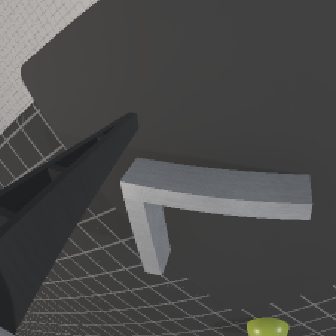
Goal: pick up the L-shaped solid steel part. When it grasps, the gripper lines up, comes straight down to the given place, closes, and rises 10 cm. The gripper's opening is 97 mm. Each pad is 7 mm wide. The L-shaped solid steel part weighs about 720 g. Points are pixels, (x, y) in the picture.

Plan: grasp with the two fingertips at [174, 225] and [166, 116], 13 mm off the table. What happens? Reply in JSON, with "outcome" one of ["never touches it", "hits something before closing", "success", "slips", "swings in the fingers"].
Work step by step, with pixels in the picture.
Way in: clear.
The fingers overlap it by 17 mm from their tips.
Width at the pads: 14 mm
Once gripped, the pads press on it head-on.
Weight: about 720 g
Center of mass: [185, 208], 24 mm horizontally from the middle of where it's gripped
The pads can hold that.
Answer: {"outcome": "success"}
